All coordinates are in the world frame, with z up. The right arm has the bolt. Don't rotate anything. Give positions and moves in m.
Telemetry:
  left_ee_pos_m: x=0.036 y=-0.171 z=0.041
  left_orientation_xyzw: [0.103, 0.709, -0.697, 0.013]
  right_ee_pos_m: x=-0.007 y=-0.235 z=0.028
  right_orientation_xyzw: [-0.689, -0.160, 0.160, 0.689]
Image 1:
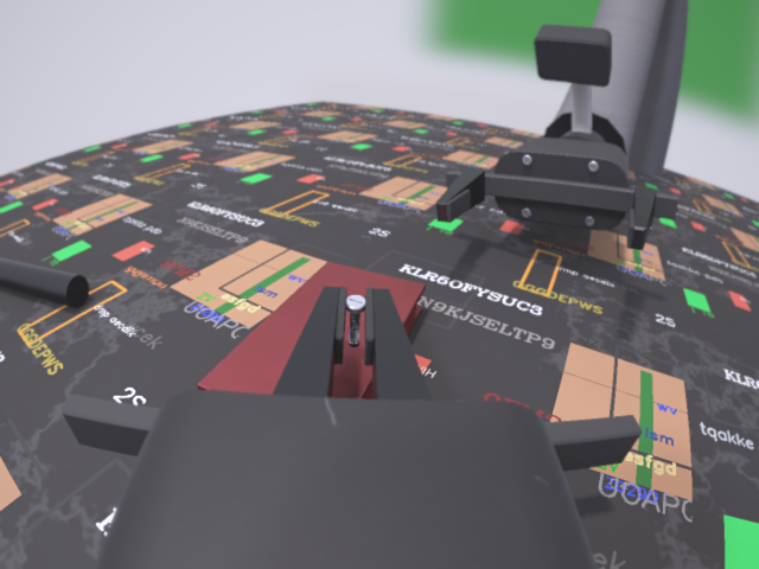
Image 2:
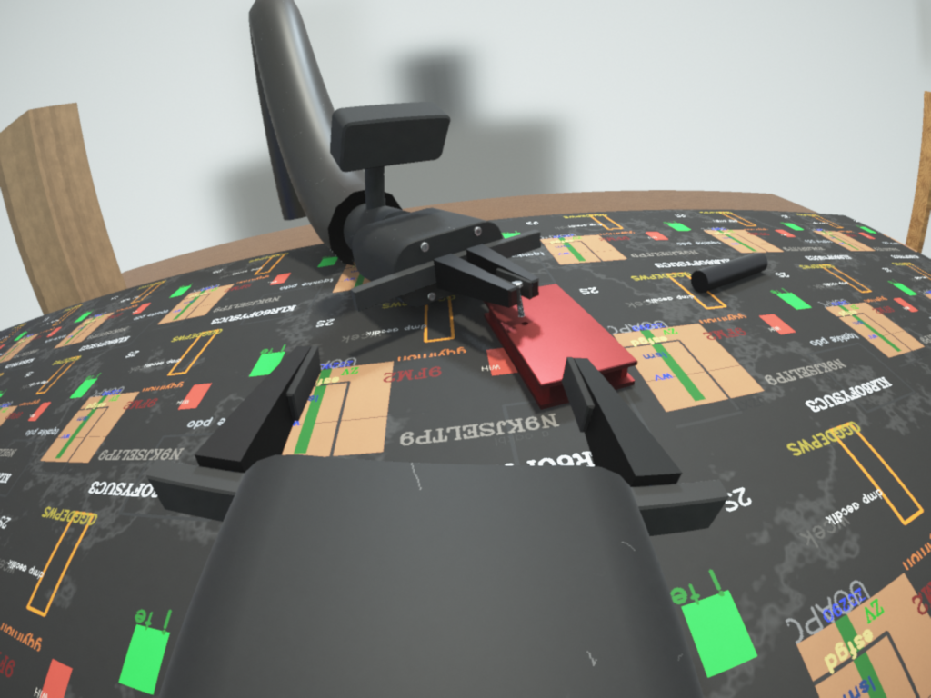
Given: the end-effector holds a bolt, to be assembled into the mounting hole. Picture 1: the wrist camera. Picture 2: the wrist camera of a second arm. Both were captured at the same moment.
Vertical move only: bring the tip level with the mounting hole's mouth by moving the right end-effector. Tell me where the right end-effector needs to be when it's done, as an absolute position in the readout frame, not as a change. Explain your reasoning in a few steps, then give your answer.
Now at x=-0.007 y=-0.235 z=0.028
Move by x=0.000 y=0.000 z=-0.003
x: -0.007 + 0.000 = -0.007
y: -0.235 + 0.000 = -0.235
z: 0.028 - 0.003 = 0.025
=> x=-0.007 y=-0.235 z=0.025
